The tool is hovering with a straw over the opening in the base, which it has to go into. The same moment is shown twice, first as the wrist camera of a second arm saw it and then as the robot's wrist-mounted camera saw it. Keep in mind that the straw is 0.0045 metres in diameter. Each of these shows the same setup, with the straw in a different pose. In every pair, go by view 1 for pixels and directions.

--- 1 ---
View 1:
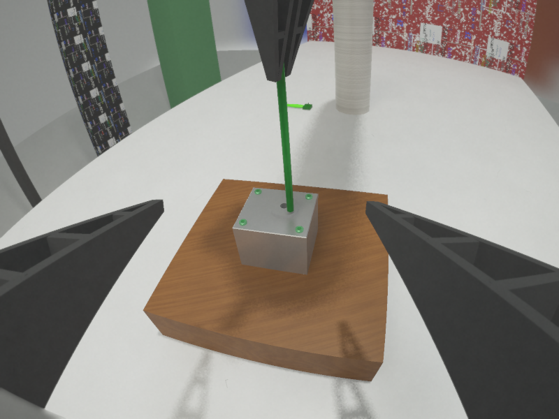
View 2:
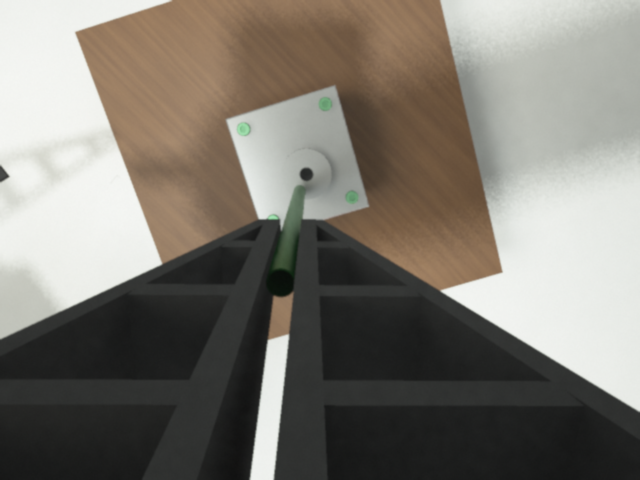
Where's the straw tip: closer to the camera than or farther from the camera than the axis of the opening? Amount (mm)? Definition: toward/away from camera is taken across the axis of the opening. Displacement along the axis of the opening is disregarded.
Closer, 5.5 mm
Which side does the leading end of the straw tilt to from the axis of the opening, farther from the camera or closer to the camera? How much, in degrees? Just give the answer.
0°
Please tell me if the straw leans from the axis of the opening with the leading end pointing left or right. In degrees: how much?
0°
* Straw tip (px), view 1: (290, 209)
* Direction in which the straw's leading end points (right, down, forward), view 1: [0.07, 0.74, 0.67]

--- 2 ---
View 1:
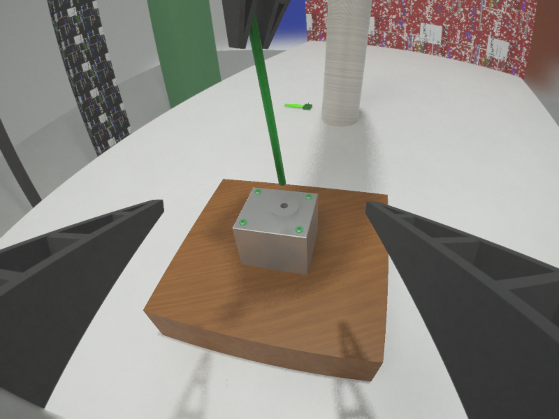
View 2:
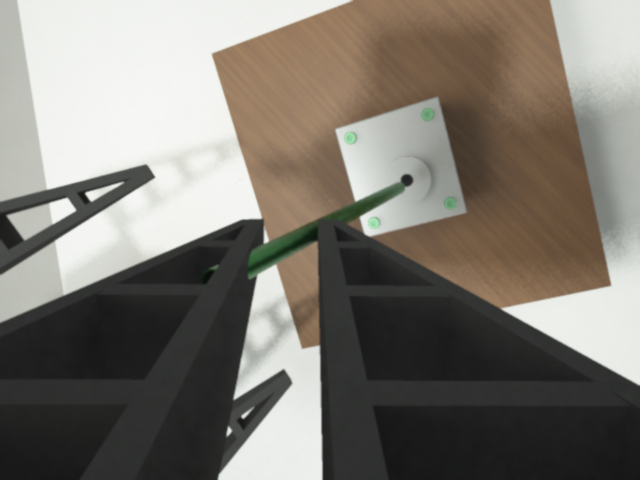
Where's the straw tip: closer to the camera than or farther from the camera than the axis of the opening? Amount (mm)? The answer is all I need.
Closer, 2.3 mm
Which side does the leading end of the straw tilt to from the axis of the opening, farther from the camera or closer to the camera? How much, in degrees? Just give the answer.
Farther, 9°
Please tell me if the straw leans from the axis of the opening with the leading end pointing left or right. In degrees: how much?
Right, 4°
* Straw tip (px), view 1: (282, 183)
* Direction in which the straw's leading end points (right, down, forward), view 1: [0.13, 0.62, 0.77]

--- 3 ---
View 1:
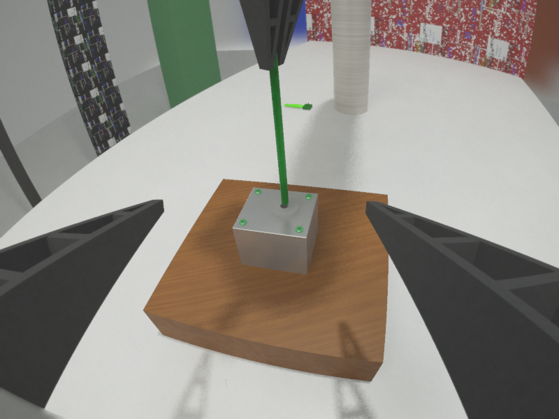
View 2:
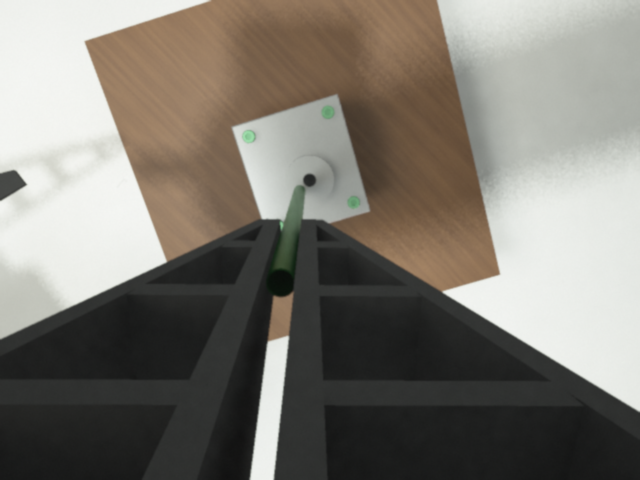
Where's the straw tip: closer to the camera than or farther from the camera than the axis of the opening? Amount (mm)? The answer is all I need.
Closer, 5.0 mm
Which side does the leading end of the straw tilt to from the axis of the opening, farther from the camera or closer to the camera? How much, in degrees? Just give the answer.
0°
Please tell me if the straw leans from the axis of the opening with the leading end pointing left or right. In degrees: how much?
0°
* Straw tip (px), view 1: (285, 202)
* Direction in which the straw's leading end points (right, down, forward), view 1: [0.07, 0.74, 0.67]

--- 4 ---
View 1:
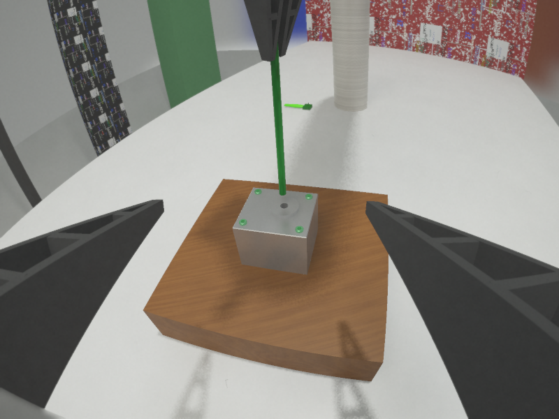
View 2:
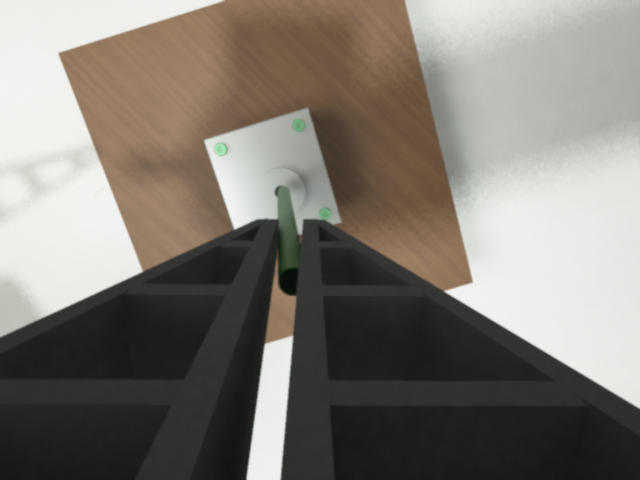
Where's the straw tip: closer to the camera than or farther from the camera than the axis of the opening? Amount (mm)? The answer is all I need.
Farther, 1.7 mm
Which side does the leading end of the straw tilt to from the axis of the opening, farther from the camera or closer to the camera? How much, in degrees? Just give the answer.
Closer, 2°
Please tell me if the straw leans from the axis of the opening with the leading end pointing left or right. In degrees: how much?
Left, 1°
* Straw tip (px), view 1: (282, 193)
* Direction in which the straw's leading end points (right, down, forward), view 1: [0.05, 0.77, 0.64]

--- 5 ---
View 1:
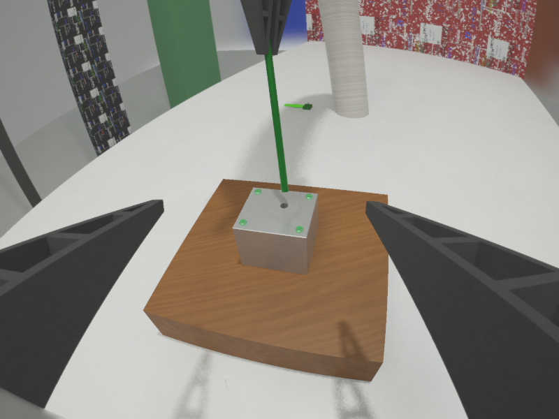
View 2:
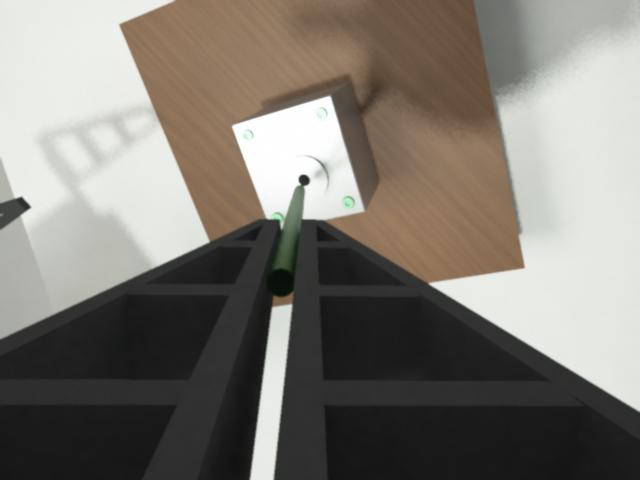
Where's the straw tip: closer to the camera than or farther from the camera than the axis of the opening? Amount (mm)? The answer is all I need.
Farther, 0.9 mm
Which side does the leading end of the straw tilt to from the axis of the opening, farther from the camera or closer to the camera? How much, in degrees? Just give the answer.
Closer, 20°
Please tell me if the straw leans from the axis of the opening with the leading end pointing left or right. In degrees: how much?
Right, 2°
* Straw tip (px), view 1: (285, 191)
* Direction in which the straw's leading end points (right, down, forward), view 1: [0.12, 0.92, 0.37]

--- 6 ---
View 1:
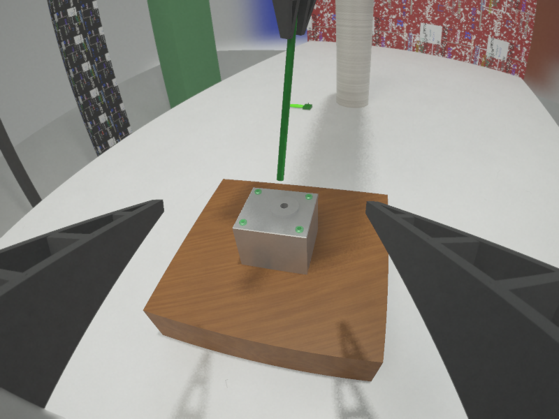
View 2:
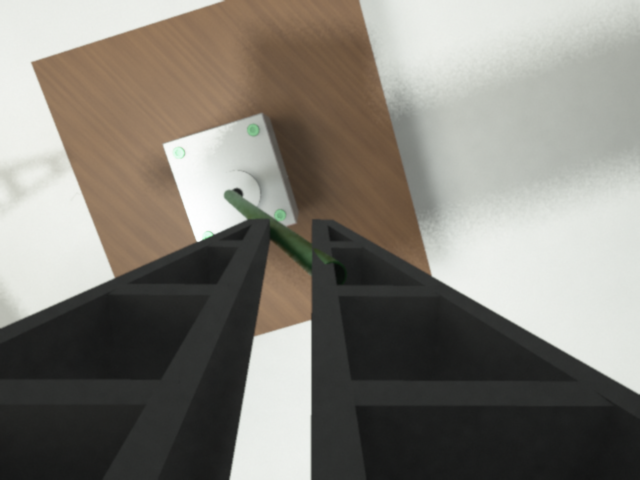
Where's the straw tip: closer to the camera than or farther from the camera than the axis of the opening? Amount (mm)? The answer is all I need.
Farther, 0.9 mm
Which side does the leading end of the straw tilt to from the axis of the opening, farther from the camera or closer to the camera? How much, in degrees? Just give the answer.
Closer, 13°
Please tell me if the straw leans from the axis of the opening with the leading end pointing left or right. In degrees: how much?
Left, 9°
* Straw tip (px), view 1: (280, 179)
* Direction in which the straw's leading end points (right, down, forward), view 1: [-0.07, 0.88, 0.47]
